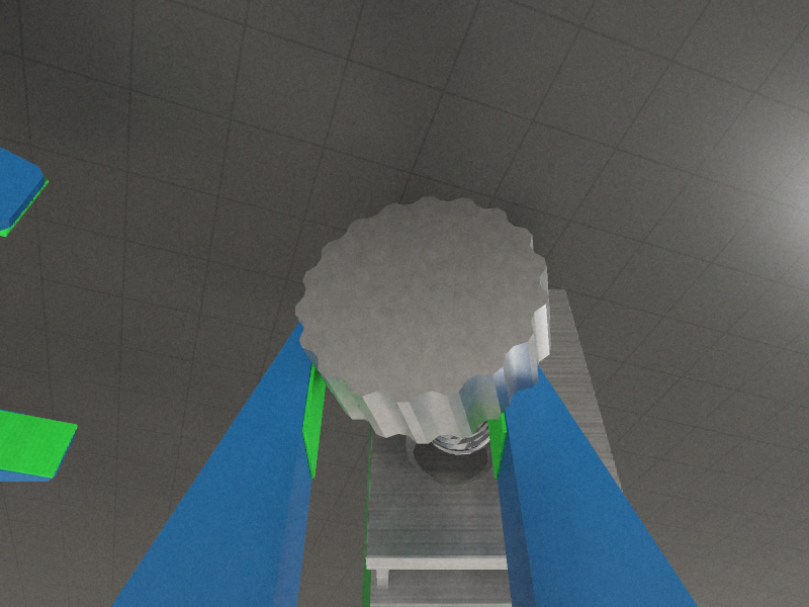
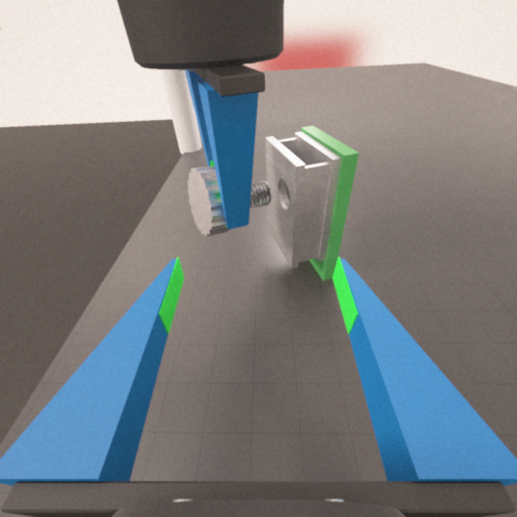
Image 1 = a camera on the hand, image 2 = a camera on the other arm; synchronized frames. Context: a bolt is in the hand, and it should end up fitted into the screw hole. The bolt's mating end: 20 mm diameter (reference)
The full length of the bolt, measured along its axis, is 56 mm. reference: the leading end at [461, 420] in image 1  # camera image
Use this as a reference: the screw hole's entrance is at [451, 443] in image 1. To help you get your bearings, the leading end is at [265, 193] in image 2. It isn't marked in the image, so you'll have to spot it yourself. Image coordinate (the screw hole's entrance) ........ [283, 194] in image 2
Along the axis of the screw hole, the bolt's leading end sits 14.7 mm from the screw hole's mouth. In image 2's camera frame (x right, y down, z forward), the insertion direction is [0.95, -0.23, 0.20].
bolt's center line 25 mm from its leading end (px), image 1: [445, 371]
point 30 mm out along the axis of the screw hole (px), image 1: [457, 373]
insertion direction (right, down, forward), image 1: [0.00, 0.73, 0.68]
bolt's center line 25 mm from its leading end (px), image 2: [238, 197]
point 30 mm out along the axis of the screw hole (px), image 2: [248, 201]
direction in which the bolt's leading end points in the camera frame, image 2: [0.86, -0.24, 0.45]
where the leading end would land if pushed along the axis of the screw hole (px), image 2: [282, 190]
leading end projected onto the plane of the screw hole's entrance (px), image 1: [458, 452]
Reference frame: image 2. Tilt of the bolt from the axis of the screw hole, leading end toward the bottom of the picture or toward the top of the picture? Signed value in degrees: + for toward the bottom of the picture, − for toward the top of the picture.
2
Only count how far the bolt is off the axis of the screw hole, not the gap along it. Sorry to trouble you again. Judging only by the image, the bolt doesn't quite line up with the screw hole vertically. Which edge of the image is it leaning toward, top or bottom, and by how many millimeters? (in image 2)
Top, 3.3 mm
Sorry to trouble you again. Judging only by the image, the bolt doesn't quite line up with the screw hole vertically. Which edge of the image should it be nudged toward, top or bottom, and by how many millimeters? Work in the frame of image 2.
Bottom, 3.3 mm
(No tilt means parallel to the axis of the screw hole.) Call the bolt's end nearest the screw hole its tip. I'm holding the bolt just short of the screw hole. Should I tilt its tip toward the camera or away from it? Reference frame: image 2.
Toward the camera.
